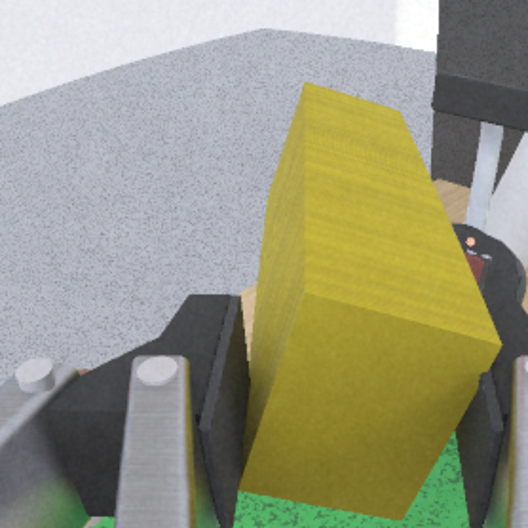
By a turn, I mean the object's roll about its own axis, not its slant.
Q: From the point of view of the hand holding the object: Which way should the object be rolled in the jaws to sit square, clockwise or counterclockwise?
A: counterclockwise

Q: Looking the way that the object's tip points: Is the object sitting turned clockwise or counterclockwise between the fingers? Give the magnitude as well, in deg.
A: 19.0 deg clockwise

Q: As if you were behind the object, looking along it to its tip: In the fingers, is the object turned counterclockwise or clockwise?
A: clockwise
